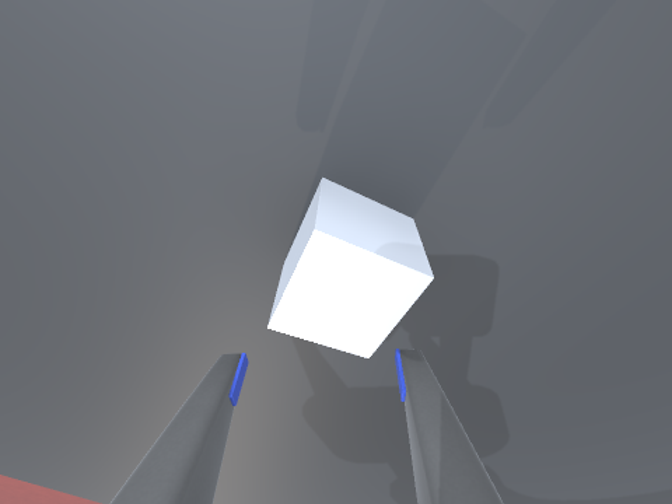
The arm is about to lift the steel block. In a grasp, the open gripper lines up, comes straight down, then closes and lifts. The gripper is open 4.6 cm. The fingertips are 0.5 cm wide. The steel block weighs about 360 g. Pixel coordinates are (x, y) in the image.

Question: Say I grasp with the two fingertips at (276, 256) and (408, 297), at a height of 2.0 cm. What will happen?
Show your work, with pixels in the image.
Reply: Way in: clear.
The fingers overlap it by 1.4 cm from their tips.
Width at the pads: 3.4 cm
Once gripped, the pads press on it head-on.
Weight: about 360 g
Center of mass: (345, 269), 0.1 cm horizontally from the middle of where it's gripped
The pads can hold that.
Answer: It's held firmly, and lifts cleanly.
